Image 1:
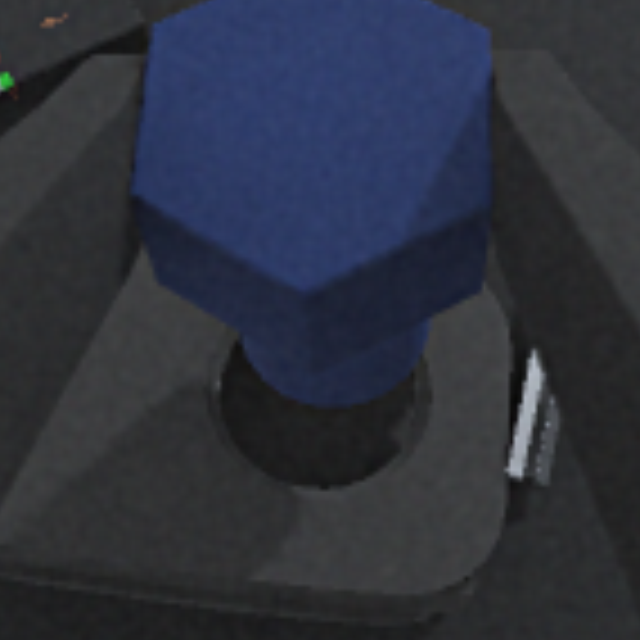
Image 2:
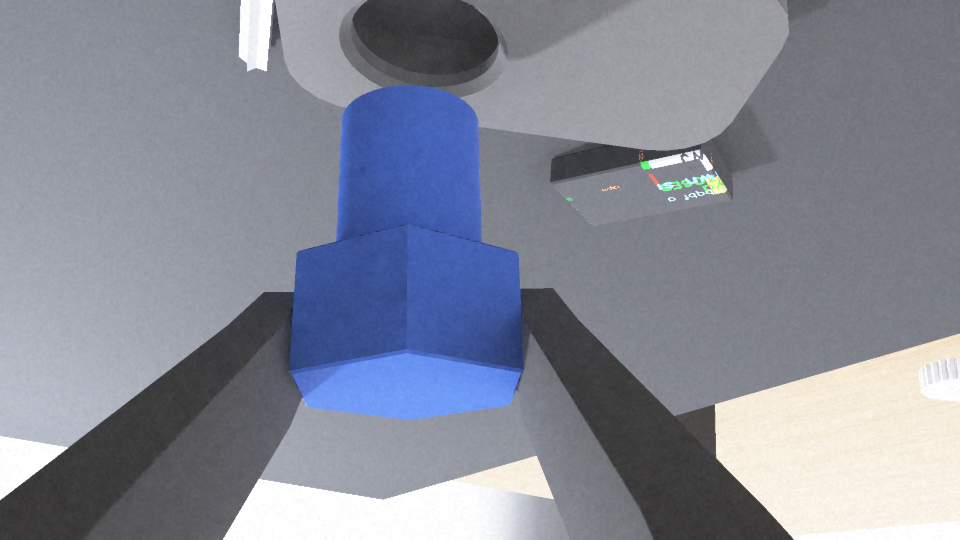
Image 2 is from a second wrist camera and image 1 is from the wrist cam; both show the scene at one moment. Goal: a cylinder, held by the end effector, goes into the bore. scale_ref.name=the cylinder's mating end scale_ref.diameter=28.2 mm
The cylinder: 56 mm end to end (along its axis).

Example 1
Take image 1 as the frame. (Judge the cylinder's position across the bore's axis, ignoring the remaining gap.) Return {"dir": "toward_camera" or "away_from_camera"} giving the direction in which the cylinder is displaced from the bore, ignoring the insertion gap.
{"dir": "away_from_camera"}

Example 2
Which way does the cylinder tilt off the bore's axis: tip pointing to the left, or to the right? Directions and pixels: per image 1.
Right

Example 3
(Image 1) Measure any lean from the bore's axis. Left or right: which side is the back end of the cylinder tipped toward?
Left
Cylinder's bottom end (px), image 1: x=334, y=316
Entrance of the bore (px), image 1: x=319, y=389
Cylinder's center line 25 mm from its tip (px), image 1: x=326, y=238
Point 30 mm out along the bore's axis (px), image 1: x=333, y=312
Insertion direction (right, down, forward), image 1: [-0.13, 0.58, 0.80]
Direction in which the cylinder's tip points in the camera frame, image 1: [-0.02, 0.59, 0.81]
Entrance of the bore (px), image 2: x=423, y=49
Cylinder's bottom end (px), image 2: x=410, y=125
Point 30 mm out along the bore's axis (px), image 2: x=405, y=174
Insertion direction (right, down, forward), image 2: [0.09, -0.91, 0.41]
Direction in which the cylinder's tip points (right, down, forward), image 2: [-0.03, -0.92, 0.39]
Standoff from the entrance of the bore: 0.0151 m
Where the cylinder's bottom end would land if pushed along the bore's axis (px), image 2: x=419, y=66
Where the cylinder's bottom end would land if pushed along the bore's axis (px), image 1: x=327, y=354
